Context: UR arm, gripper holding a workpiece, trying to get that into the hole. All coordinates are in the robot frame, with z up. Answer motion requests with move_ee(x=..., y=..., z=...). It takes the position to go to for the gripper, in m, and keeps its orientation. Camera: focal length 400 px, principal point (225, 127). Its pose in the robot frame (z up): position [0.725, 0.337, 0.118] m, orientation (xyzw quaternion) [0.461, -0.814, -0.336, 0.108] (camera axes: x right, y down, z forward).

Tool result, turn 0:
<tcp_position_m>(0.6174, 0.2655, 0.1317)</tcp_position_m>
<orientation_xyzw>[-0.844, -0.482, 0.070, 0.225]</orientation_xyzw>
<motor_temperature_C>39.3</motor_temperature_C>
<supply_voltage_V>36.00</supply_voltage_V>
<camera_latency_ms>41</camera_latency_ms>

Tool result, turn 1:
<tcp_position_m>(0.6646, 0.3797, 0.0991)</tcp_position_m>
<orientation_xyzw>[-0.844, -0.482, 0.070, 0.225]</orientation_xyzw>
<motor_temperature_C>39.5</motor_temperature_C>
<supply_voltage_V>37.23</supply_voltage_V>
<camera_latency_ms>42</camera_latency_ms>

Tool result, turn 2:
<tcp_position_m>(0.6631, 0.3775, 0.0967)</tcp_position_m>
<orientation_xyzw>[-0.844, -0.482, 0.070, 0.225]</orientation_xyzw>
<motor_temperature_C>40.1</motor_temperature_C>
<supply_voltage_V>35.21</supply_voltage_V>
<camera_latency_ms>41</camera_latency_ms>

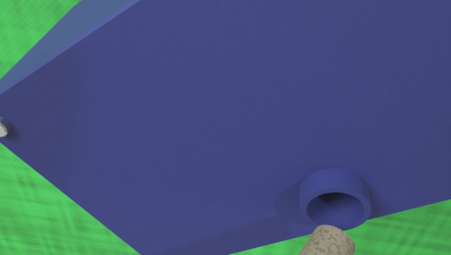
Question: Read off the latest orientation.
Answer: [-0.844, -0.482, 0.070, 0.225]
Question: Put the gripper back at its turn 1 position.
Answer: move_ee(x=0.6646, y=0.3797, z=0.0991)
